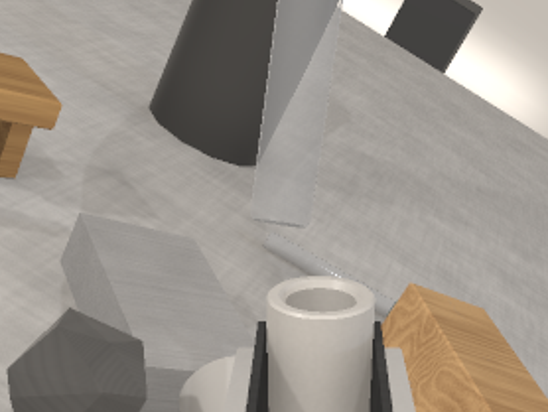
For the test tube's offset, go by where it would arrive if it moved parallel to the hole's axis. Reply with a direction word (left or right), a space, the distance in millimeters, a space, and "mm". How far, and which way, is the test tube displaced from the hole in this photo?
left 6.3 mm

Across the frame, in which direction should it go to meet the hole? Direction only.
right

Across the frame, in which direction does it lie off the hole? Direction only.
left

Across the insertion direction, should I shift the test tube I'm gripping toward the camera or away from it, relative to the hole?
I should shift it toward the camera.

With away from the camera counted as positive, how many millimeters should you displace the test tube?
-11.1 mm

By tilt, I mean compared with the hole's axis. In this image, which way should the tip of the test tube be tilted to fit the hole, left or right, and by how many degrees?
Right, 7.9 degrees

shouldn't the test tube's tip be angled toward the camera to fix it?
no

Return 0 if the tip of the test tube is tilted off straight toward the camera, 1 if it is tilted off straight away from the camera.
0
